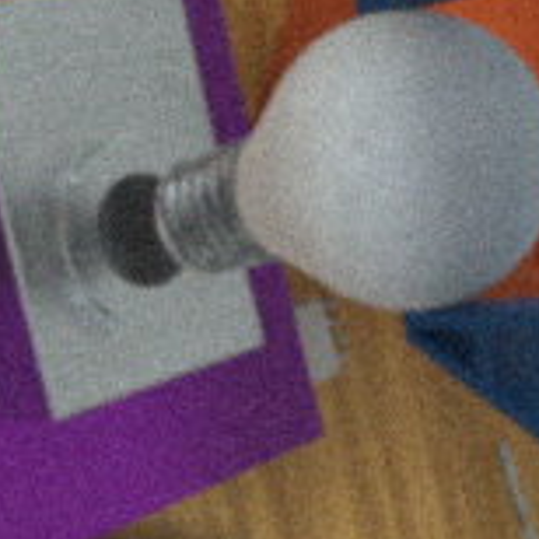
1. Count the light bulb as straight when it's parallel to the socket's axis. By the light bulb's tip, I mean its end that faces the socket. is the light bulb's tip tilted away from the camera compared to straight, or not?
no
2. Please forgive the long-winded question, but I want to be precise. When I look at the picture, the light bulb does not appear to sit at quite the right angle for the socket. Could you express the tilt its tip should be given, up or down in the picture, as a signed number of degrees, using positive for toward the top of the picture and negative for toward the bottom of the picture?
+3°
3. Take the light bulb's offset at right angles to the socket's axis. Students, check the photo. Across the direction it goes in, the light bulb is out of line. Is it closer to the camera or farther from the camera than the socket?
Closer
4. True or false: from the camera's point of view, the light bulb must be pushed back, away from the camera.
True
